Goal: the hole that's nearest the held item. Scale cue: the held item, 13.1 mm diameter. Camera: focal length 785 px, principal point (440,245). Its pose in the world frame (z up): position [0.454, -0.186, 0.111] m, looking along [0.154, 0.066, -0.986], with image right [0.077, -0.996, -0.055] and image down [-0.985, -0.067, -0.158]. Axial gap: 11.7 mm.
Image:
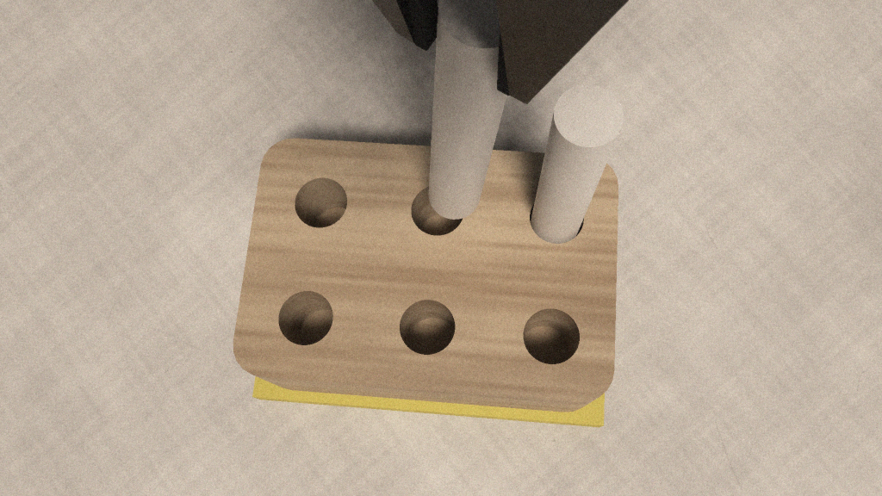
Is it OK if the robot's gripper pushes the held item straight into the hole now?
No. Tilt the held item's back end 4 degrees left and 2 degrees away from the camera, pivoting on its leading end. Move the held item 4.8 mm left. Then push it straight in.
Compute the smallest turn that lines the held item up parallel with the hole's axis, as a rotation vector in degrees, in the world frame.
[-4, 1, 1]
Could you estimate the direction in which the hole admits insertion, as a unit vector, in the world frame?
[-0.12, 0.00, -0.99]
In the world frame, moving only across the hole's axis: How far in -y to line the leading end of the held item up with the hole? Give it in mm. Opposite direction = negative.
-4.8
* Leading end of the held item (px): (454,194)
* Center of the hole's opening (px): (437,210)
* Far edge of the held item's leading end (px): (451,170)
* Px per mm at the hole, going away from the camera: 3.5
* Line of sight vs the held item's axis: 18 degrees
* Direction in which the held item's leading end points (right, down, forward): [-0.03, 0.25, 0.97]
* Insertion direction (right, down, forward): [0.05, 0.28, 0.96]
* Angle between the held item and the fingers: 5 degrees
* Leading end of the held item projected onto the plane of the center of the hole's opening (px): (455,209)
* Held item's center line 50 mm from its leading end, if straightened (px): (447,106)
